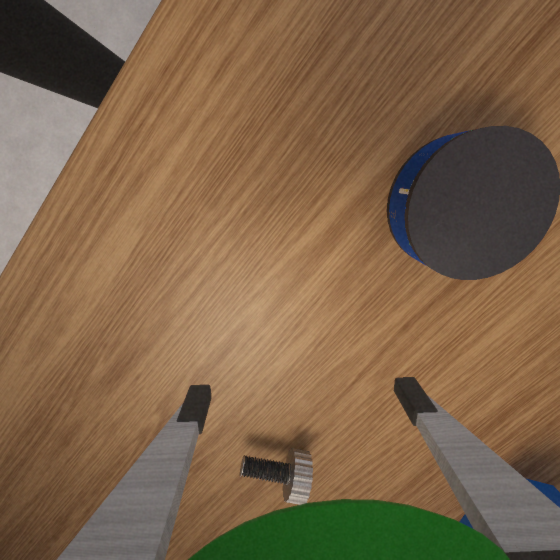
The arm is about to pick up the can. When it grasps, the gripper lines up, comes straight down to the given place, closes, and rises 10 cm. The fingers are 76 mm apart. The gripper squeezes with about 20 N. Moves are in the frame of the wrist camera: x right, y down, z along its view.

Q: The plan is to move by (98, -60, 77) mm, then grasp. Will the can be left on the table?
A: Yes

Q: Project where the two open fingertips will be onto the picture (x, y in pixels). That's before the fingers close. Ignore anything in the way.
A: (385, 258) and (499, 254)

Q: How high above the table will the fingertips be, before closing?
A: 14 mm

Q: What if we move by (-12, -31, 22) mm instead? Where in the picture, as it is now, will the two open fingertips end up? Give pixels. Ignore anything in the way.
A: (197, 311) and (353, 305)

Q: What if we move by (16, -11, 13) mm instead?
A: (253, 355) and (418, 349)
